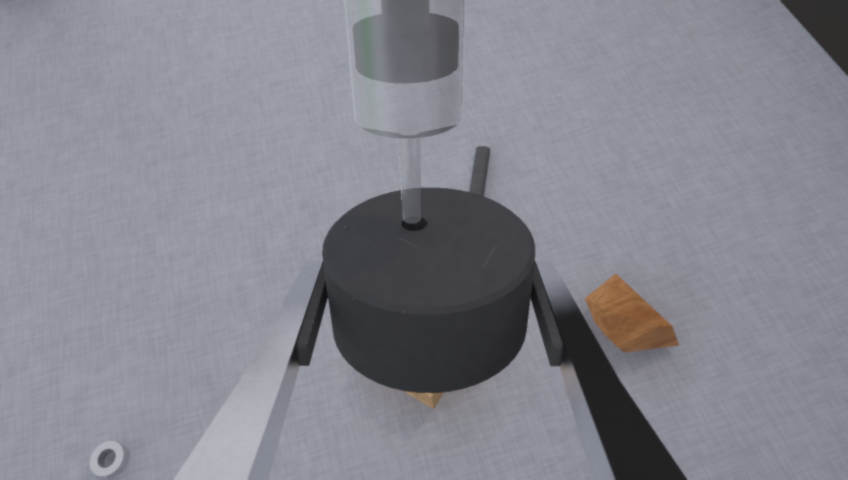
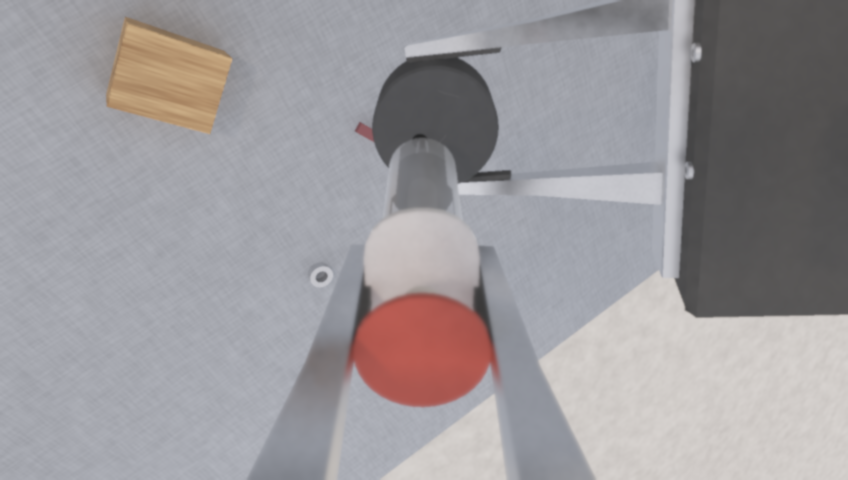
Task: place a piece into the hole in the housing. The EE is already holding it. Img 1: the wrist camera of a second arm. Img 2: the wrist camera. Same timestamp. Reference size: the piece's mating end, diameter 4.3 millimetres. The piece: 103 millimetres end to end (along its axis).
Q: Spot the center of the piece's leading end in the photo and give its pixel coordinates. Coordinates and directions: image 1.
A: (412, 218)
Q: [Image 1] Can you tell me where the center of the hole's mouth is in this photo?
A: (414, 223)
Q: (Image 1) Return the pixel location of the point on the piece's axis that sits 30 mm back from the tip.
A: (407, 65)
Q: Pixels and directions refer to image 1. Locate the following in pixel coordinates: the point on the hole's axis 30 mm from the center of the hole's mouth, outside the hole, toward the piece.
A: (410, 72)
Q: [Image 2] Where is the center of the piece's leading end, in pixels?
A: (422, 144)
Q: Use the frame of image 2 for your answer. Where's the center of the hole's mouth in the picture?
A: (420, 141)
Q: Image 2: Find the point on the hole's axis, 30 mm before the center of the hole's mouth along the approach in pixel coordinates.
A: (418, 178)
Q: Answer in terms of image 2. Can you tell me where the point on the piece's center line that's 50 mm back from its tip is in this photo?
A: (422, 213)
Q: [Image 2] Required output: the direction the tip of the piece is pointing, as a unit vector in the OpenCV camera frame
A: [-0.01, -0.46, 0.89]
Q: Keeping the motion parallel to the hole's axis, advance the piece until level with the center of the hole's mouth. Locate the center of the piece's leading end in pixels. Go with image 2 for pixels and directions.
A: (422, 142)
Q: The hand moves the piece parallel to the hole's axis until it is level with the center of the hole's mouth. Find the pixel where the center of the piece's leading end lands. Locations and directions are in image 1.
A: (412, 225)
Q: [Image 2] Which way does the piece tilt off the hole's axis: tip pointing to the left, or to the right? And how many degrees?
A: Left, 1°
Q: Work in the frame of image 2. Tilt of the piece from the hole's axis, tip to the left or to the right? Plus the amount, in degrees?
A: Left, 1°
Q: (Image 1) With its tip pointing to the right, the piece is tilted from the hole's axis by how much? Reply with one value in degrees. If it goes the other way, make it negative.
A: 0
